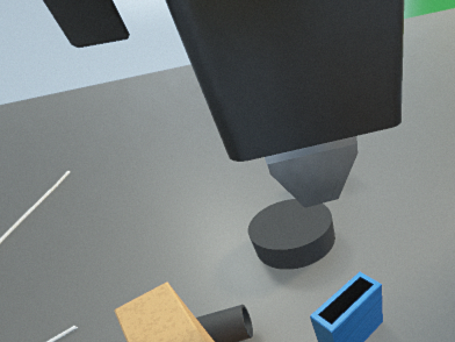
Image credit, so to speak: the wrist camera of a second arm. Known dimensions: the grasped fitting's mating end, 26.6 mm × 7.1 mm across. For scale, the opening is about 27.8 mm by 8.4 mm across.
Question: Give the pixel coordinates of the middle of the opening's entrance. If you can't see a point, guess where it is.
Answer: [346, 299]
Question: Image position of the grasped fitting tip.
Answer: [320, 201]
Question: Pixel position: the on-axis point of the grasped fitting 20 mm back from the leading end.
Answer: [309, 141]
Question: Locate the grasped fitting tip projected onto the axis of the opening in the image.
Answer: [331, 206]
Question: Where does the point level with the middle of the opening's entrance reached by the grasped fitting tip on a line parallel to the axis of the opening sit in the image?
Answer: [338, 292]
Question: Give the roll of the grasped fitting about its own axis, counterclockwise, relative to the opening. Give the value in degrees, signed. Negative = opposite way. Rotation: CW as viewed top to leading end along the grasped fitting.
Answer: -30
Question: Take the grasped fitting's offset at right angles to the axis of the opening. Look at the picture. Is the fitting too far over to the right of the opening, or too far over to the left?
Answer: left
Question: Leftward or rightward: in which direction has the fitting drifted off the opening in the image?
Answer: Leftward
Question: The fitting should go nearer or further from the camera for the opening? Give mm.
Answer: Nearer, 4.6 mm.
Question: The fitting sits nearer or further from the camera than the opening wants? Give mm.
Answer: Further, 4.6 mm.
